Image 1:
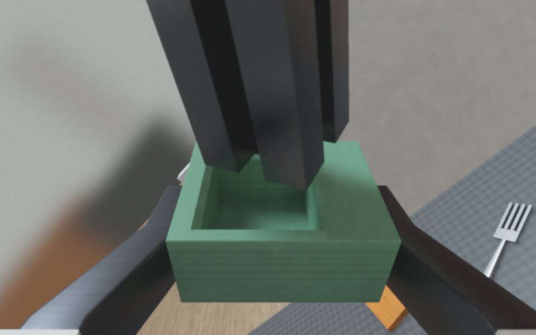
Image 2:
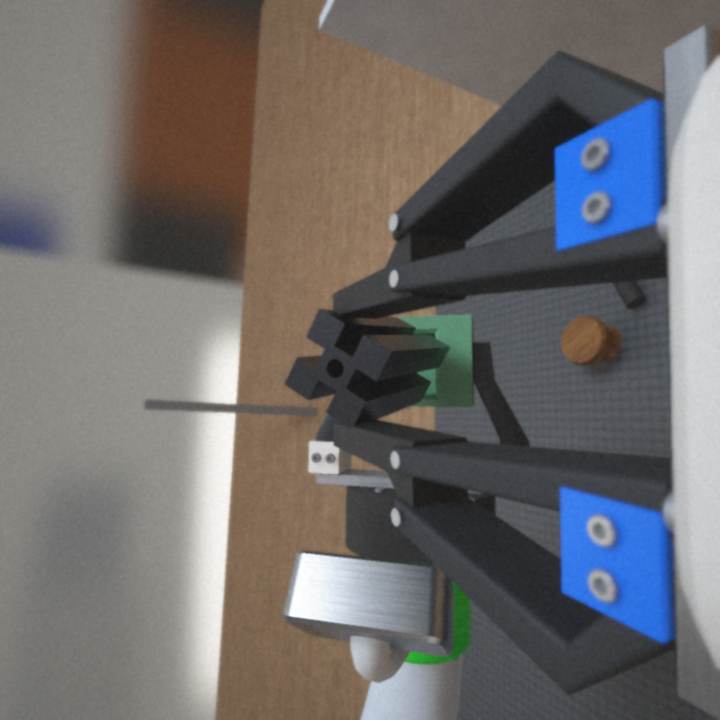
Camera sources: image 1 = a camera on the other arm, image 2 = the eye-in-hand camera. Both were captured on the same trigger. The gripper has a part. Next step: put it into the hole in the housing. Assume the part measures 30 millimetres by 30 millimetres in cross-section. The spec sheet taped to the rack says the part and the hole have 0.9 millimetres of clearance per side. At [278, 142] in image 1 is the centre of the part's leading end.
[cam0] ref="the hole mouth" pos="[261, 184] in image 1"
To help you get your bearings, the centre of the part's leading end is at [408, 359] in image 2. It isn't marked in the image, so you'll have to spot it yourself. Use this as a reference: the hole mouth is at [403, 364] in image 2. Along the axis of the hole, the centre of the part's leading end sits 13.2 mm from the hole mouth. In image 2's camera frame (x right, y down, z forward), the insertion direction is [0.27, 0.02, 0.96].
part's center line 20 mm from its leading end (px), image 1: [267, 75]
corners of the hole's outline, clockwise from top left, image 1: [214, 154], [309, 154], [323, 224], [199, 224]
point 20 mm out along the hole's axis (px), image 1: [261, 125]
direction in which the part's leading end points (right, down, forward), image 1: [0.17, 0.77, 0.62]
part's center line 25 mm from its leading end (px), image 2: [390, 361]
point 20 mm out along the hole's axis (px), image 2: [396, 364]
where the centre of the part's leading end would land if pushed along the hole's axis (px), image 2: [413, 359]
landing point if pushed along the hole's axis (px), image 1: [277, 179]
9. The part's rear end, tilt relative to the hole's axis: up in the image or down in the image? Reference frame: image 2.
down
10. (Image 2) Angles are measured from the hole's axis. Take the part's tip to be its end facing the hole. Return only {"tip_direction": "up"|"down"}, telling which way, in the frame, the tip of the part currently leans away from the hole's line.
{"tip_direction": "up"}
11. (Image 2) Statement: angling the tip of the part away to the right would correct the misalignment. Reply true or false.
false
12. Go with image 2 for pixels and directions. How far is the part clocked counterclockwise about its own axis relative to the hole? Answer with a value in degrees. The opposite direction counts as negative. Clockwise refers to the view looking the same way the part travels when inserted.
-30
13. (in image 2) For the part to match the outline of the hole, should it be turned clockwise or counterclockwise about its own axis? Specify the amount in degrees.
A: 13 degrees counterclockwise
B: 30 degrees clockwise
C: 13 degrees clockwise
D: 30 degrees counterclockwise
D
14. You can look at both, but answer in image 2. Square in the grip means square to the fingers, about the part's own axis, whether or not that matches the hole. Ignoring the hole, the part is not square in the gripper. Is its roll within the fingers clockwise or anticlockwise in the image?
Clockwise
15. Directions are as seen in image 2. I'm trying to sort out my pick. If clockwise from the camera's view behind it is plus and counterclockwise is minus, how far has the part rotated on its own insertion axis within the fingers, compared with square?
30°
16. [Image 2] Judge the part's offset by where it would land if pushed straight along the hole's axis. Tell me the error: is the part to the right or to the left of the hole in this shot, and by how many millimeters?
To the right, 4.8 millimeters
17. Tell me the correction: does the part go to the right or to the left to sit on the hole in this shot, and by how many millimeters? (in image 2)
To the left, 4.8 millimeters
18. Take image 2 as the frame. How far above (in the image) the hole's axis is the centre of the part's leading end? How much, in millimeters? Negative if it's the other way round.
2.4
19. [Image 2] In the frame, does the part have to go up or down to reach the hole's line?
It has to go down in the frame.
